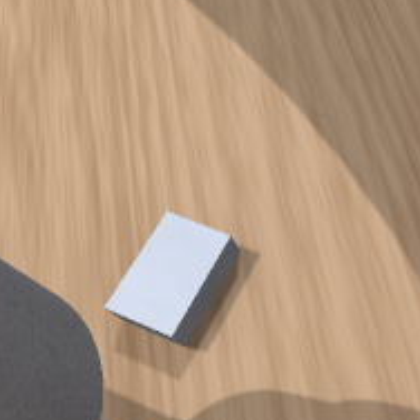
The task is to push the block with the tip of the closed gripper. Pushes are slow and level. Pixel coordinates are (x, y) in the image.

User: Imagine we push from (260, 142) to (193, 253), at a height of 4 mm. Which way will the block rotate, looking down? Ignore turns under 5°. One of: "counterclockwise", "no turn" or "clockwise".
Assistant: no turn
